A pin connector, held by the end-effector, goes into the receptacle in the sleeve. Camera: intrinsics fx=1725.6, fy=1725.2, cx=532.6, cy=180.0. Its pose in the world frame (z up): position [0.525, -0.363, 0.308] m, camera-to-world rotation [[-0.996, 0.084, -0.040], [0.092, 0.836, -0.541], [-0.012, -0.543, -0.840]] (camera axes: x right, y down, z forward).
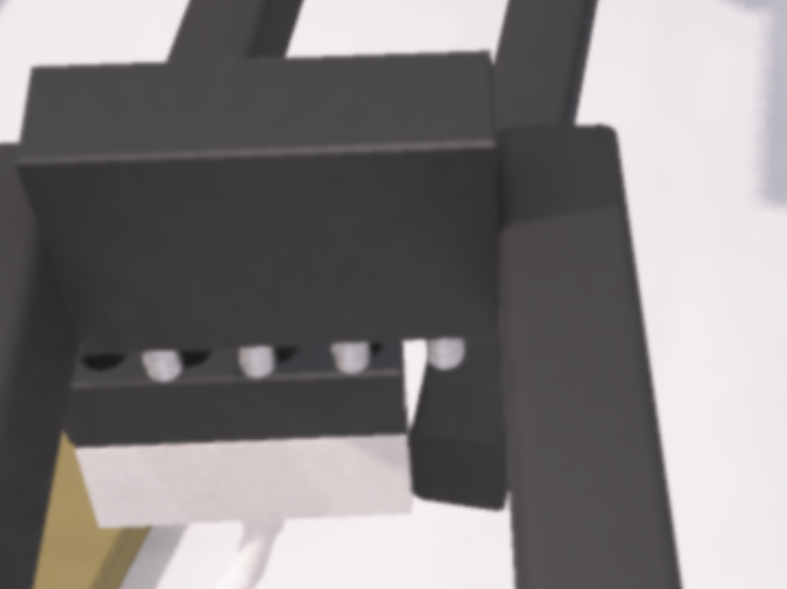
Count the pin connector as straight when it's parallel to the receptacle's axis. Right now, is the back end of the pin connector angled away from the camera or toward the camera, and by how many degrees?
Toward the camera, 7 degrees
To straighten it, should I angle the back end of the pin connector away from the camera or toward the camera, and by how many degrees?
Away from the camera, 7 degrees
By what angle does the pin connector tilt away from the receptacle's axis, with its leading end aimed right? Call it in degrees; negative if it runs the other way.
1
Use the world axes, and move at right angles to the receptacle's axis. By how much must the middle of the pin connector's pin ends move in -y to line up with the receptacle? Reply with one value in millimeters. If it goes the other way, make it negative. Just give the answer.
11
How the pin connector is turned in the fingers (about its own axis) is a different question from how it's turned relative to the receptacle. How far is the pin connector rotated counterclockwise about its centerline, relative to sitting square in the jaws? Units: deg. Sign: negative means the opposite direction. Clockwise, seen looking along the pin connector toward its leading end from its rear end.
0
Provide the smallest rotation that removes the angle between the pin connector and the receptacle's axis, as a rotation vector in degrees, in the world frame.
[7, -1, 0]
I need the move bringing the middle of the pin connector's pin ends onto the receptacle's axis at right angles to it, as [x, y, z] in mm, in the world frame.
[7.9, -10.8, -1.8]
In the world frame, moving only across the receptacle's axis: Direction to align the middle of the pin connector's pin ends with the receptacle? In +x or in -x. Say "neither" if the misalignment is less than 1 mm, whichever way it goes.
+x
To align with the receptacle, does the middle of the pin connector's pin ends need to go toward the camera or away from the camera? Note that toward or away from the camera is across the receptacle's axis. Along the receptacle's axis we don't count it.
Away
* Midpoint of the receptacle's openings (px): (232, 345)
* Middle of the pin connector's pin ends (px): (305, 358)
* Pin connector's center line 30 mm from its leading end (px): (265, 139)
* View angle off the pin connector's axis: 32°
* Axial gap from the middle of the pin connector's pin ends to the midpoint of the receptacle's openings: 11 mm
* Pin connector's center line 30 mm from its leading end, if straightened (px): (270, 104)
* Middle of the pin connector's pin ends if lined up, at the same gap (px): (218, 269)
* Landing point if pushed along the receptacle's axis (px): (315, 434)
